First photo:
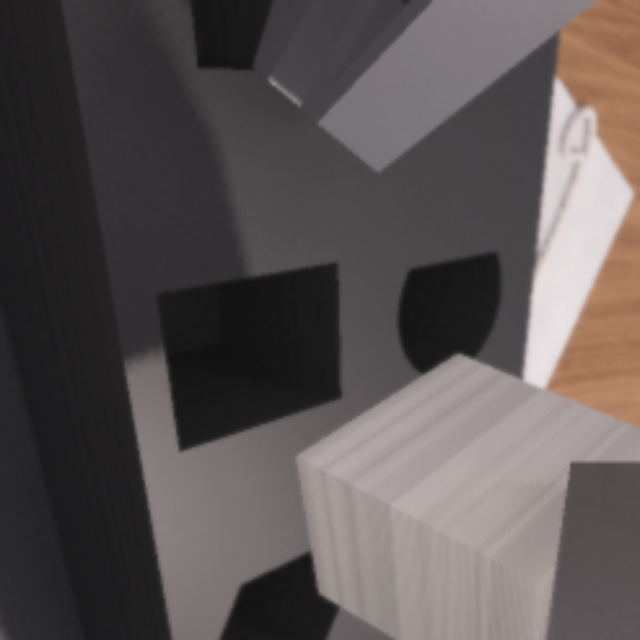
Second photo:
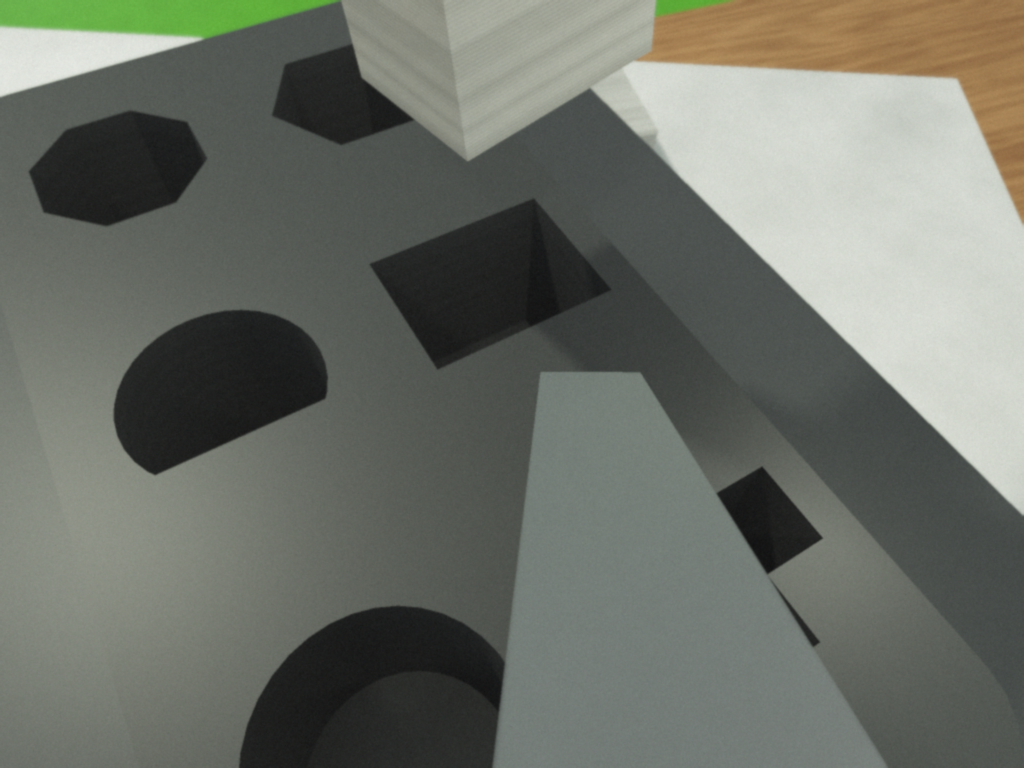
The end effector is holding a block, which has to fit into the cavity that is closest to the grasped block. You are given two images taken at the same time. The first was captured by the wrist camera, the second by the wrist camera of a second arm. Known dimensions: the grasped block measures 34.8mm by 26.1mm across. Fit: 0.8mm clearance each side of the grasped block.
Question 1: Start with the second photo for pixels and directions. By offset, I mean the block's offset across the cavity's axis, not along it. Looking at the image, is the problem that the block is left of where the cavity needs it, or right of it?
It's right of it.
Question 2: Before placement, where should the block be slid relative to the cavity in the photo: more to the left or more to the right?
It should be slid more to the left.
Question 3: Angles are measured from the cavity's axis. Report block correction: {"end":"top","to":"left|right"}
{"end":"top","to":"right"}
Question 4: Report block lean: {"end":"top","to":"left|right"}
{"end":"top","to":"left"}
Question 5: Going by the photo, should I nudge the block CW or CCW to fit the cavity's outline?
Nudge it 9° CW.
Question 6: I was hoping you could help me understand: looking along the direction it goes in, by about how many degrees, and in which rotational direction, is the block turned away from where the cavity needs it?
9° counterclockwise
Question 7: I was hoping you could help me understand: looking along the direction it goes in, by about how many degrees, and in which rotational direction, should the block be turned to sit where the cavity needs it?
9° clockwise
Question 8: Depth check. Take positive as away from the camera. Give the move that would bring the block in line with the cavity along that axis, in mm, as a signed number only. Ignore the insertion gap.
-7.9
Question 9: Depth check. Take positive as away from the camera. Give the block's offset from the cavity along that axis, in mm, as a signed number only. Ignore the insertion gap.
+7.9
